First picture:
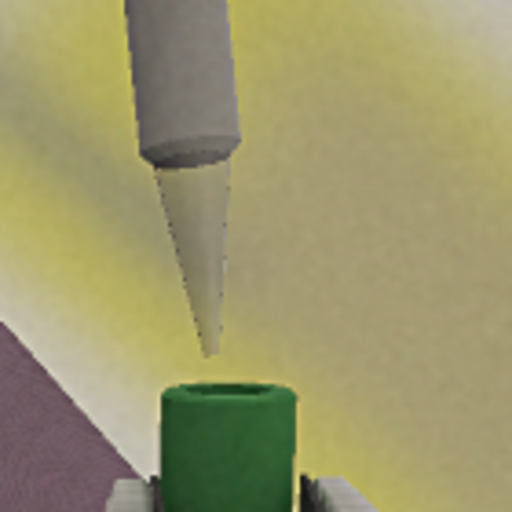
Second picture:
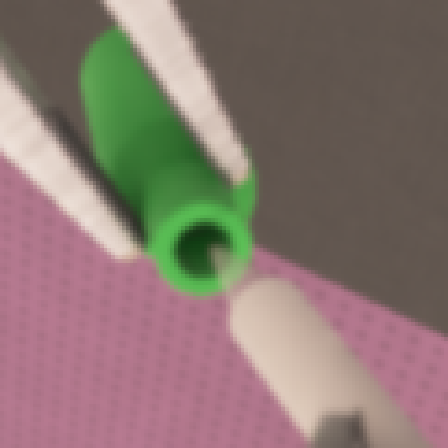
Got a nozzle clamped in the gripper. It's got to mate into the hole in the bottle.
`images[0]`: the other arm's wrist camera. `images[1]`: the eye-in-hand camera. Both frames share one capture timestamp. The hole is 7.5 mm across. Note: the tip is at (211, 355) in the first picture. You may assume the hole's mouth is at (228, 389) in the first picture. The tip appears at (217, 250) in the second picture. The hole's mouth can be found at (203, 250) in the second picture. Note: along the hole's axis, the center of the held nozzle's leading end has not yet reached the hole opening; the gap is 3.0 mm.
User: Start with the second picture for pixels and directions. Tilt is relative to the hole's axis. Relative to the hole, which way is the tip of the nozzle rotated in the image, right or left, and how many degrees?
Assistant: Left, 8 degrees
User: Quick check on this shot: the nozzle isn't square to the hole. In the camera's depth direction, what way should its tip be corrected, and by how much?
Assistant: Away from the camera, 8°
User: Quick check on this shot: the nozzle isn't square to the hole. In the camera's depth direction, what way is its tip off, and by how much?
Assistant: Toward the camera, 8°
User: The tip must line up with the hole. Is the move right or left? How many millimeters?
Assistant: Left, 1.5 mm
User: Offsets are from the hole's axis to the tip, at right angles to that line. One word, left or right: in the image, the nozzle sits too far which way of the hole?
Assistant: right
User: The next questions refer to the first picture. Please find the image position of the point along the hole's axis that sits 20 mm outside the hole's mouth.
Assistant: (233, 150)
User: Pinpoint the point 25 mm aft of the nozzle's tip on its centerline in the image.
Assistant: (181, 61)
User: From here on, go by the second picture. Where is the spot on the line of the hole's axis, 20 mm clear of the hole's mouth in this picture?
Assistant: (226, 310)
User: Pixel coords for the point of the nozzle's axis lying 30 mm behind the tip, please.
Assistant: (308, 366)
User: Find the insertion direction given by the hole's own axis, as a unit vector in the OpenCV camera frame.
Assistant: [-0.15, -0.46, 0.88]
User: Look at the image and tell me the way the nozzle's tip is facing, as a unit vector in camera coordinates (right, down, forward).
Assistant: [-0.33, -0.52, 0.79]
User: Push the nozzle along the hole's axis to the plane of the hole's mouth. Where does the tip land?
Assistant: (213, 242)
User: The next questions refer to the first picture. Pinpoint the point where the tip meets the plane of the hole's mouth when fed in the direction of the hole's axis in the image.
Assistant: (210, 390)
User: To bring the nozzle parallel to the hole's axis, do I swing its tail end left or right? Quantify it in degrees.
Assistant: Right, 7°
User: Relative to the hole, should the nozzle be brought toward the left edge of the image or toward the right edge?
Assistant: It should be brought toward the right edge.
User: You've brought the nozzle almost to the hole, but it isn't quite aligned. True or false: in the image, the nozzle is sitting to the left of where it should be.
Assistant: True
